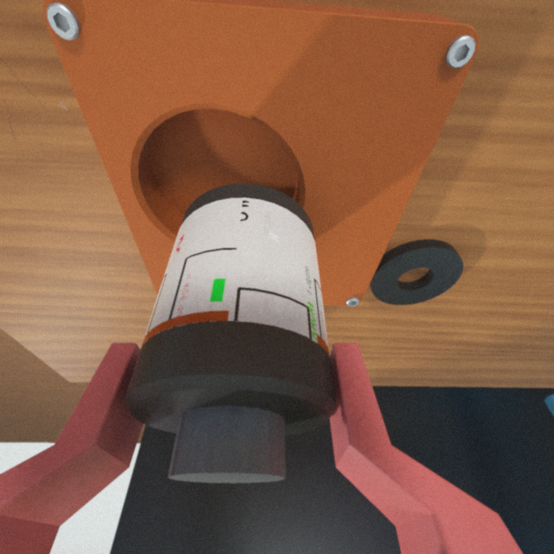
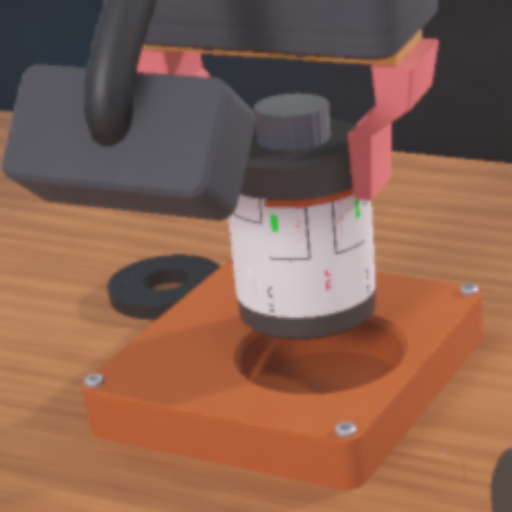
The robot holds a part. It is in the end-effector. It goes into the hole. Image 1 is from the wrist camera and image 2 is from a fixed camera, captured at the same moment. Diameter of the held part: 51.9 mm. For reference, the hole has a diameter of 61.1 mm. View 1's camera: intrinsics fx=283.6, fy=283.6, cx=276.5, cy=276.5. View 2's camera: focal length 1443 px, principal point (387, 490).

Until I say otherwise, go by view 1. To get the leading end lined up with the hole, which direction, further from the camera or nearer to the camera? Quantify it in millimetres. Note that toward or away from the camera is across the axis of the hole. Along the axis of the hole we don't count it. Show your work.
View 1: leading end at (248, 237), hole at (220, 198)
View 2: leading end at (308, 311), hole at (320, 349)
Let g be the gap along the axis, d the offset away from view 1's camera, and s the offset to the right in view 1
s ≈ 13.1 mm
In view 1 it looks 12.0 mm out along the axis: 0.56 g + 0.82 d - 0.08 s = 12.0
In view 2 it looks 14.7 mm out along the axis: 0.88 g + 0.37 d + 0.3 s = 14.7
Solving: g = 7.8 mm, d = 10.6 mm
Answer: nearer, 10.6 mm
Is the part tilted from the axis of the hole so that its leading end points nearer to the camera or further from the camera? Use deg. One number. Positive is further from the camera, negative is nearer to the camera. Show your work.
If it were straight, the part would be seen about 41° from end-on
It's seen about 43° from end-on
Its back end leans 43 - 41 = 2° further from the camera, so its leading end points nearer to the camera
Answer: -2
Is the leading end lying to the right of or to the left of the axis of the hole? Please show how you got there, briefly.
Leading end at (248, 237), hole at (220, 198)
Gap along the axis ≈ 7.7 mm
Pushed straight in, it lands at (250, 225)
Its miss has a component of 33.1 px to the right
Scale that way ≈ 2.52 px/mm
Offset = 33.1 / 2.52 = 13.1 mm
Answer: right
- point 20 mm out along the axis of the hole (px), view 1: (213, 231)
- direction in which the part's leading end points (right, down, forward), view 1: [0.00, -0.77, 0.64]
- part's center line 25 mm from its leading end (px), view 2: (303, 250)
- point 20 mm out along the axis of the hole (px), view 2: (316, 301)
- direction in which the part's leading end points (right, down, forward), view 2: [0.05, 0.85, 0.53]
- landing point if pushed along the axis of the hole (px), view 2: (309, 330)
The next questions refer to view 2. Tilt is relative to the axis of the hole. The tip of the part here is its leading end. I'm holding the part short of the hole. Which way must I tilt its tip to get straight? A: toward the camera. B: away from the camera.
B
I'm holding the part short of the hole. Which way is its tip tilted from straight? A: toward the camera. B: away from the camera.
A
